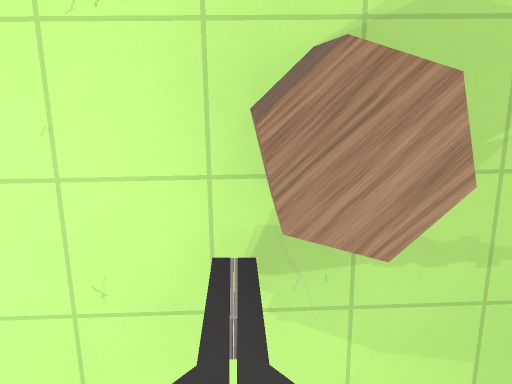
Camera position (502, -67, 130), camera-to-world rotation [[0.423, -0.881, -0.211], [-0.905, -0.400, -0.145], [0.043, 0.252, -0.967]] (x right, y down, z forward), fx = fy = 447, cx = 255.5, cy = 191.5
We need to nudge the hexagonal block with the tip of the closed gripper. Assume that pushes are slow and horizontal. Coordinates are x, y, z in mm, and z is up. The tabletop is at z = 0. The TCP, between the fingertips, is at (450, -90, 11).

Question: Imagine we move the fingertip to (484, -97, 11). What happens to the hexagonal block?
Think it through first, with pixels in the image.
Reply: The push goes from (234, 279) to (307, 183).
In the image, it goes mostly up.
The center of mass is at (347, 142). Projected to the push's height, it's at (339, 137).
The push's line passes through the center of mass.
Pushing up, through the center of mass, slides it with almost no turn.
Answer: It slides along with almost no turn.

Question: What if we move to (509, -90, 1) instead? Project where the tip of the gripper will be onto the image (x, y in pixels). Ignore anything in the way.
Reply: (320, 86)

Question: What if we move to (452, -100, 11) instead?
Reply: (270, 285)

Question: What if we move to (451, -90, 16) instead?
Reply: (234, 284)

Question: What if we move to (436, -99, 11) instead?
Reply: (243, 329)
